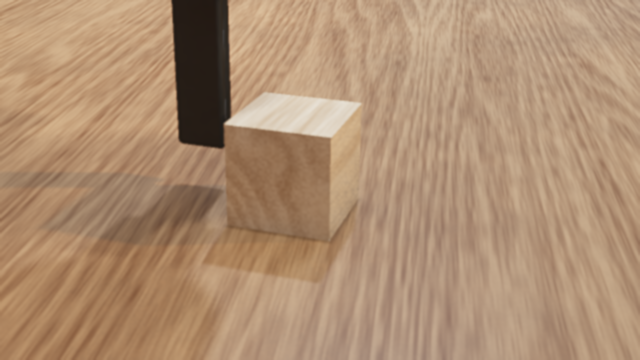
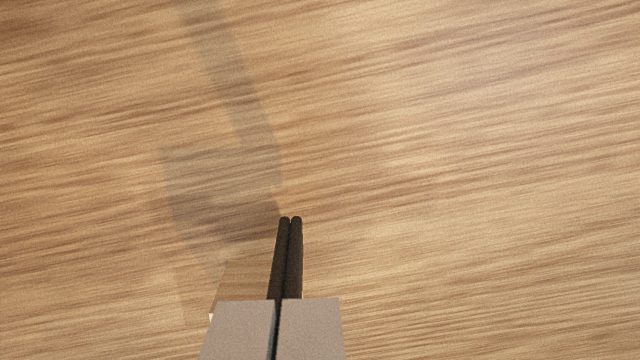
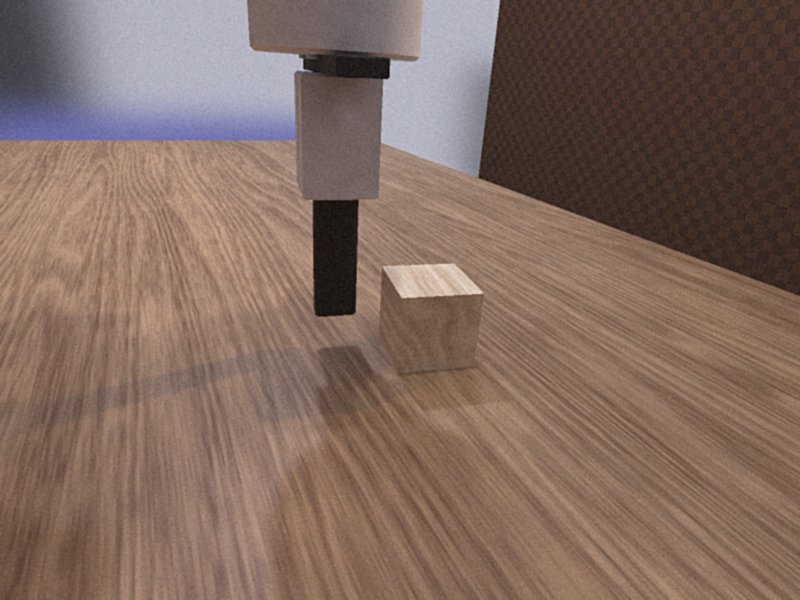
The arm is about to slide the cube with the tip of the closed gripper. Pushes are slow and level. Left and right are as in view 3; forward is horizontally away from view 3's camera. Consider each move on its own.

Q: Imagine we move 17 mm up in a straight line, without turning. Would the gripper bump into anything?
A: No.

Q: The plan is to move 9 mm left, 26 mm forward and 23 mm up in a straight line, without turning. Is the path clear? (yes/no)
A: yes

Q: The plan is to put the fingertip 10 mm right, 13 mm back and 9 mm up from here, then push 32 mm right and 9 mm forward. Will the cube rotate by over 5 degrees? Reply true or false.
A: false

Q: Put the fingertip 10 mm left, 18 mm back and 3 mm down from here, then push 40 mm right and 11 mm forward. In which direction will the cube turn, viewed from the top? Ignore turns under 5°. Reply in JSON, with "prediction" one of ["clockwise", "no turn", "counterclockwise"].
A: {"prediction": "no turn"}

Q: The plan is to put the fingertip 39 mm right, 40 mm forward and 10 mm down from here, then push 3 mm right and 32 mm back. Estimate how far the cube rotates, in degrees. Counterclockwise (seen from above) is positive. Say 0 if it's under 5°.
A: 0

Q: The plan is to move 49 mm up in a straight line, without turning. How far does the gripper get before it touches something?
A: All the way

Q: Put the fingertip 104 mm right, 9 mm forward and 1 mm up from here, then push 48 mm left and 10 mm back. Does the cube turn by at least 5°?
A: No.

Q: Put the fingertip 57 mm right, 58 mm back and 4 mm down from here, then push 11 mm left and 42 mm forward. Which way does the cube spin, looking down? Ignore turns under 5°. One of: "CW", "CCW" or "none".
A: none

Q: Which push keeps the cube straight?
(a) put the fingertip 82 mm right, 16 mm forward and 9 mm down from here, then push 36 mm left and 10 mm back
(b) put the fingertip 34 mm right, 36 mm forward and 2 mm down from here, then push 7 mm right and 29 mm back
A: (b)
